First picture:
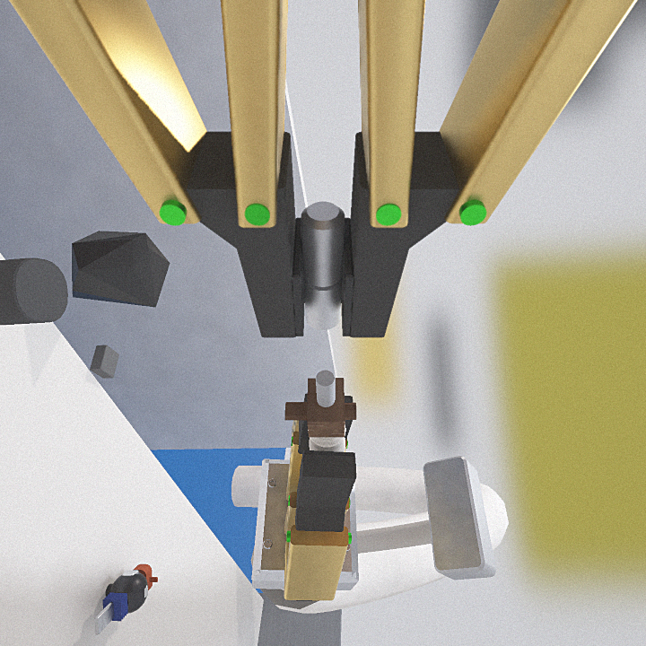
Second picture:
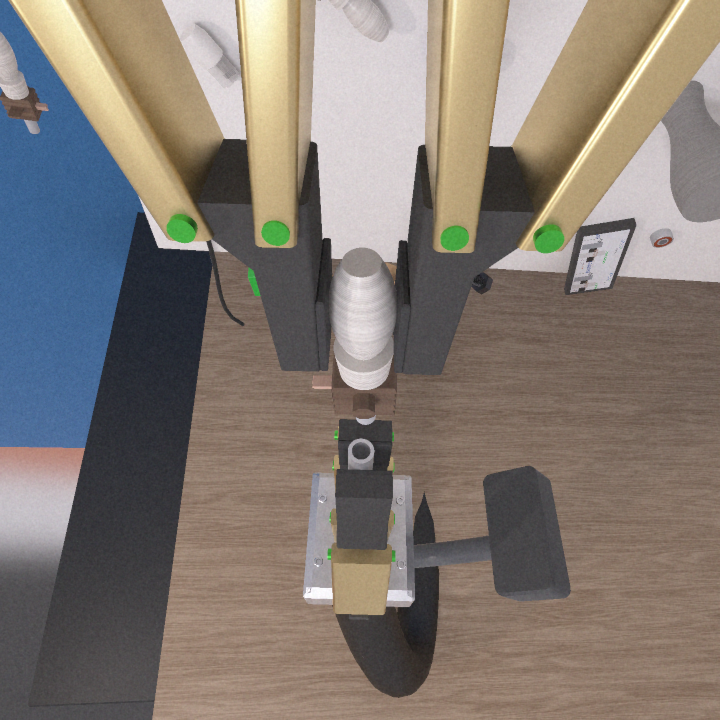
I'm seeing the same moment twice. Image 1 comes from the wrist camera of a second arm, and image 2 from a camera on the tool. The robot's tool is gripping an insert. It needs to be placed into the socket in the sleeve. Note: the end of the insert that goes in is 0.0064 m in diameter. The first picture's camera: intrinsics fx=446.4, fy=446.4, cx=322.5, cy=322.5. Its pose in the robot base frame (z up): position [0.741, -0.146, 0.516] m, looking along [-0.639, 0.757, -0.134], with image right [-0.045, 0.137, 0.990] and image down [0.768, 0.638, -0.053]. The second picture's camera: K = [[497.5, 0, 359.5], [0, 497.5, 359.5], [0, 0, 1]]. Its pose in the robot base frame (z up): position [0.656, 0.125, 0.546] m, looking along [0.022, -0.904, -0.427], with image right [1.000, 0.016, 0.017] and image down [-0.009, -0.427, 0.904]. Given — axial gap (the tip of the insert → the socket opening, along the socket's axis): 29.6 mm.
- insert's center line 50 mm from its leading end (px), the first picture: [327, 440]
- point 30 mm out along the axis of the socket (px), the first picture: [323, 376]
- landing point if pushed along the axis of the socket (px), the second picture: [363, 452]
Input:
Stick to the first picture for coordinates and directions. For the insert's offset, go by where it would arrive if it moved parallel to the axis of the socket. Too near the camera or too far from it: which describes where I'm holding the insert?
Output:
Too near the camera.
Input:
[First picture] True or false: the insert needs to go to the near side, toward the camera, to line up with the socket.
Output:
False
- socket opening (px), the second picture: [361, 450]
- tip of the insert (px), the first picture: [325, 378]
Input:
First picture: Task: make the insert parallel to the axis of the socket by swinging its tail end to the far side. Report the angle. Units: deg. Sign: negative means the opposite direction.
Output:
-2
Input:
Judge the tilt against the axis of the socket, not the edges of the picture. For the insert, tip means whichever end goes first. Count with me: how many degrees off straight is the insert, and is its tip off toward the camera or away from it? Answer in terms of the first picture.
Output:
2 degrees, toward the camera.
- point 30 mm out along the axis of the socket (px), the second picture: [362, 413]
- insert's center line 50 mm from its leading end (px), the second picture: [363, 320]
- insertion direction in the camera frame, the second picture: [-0.01, 0.55, 0.84]
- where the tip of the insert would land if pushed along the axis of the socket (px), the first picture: [325, 319]
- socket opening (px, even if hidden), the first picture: [323, 316]
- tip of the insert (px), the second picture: [365, 415]
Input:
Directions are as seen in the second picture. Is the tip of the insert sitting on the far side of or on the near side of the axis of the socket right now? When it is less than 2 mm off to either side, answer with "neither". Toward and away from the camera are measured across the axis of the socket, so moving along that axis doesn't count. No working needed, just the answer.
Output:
neither
